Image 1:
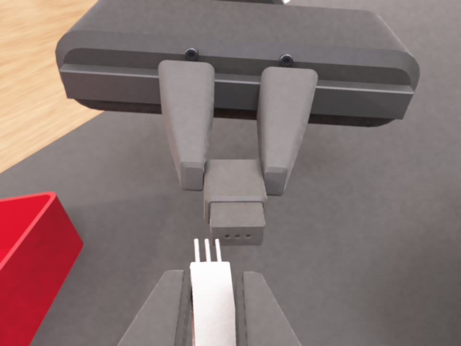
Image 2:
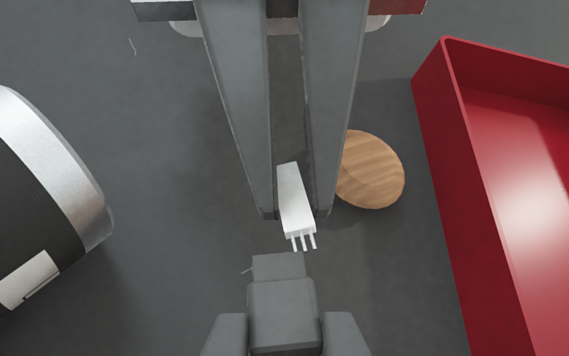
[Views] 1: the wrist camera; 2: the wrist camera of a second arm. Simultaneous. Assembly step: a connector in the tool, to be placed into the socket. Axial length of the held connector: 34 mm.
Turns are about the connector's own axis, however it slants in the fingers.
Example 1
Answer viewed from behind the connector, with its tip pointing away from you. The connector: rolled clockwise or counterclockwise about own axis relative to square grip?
clockwise
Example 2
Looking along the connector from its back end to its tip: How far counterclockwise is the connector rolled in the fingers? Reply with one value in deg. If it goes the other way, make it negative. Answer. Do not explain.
-8.8
